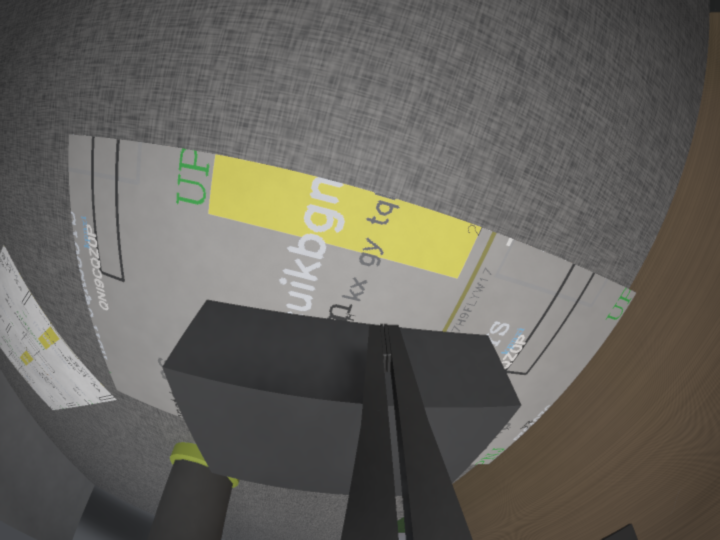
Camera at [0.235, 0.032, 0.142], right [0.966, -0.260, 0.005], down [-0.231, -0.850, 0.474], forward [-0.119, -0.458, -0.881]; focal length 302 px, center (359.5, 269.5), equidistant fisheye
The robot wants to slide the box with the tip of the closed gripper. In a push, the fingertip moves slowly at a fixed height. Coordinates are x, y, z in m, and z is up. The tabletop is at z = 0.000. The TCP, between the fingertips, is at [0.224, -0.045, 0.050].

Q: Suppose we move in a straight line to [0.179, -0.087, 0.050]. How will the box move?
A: It slides, and turns counterclockwise by about 10° (seen from above).
